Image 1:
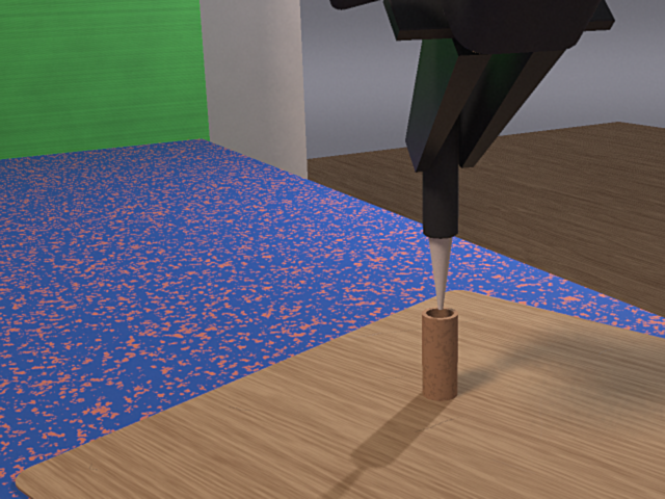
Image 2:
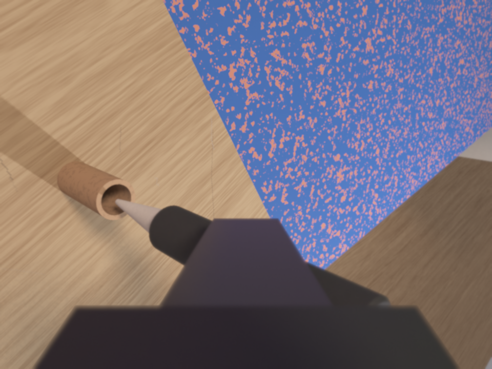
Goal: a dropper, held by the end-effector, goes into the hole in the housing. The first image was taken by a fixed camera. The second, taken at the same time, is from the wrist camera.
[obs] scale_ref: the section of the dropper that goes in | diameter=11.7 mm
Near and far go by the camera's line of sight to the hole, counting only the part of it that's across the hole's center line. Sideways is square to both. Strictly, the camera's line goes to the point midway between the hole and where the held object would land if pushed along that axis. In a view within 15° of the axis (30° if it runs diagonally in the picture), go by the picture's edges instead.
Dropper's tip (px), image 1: (440, 308)
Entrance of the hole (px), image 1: (439, 313)
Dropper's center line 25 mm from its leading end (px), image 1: (440, 259)
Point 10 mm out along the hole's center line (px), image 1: (439, 293)
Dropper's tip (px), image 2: (117, 201)
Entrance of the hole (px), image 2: (116, 199)
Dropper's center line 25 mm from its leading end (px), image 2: (150, 218)
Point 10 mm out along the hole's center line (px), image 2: (128, 205)
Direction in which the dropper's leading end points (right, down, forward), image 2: [-0.69, -0.21, 0.69]
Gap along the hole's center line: 2 mm
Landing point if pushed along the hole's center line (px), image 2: (115, 200)
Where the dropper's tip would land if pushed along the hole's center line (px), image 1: (440, 313)
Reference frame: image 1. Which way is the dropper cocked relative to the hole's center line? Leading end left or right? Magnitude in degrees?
0°
